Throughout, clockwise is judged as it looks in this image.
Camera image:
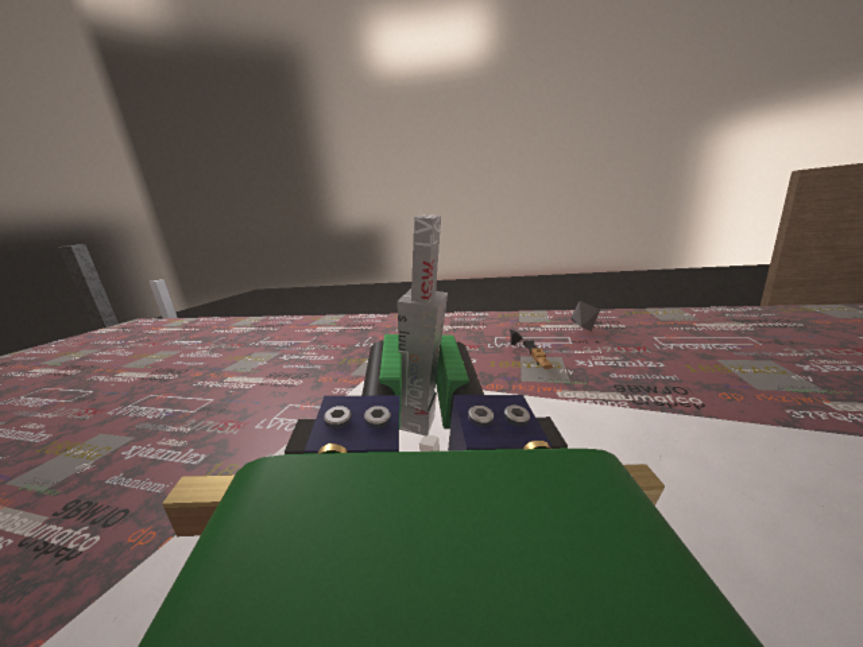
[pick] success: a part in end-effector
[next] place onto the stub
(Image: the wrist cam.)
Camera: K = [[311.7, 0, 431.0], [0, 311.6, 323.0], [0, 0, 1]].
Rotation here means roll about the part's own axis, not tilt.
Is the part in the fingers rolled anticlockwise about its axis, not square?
No

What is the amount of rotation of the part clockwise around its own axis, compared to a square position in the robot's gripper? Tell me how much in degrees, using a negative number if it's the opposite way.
19.3

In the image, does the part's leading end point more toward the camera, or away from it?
Away
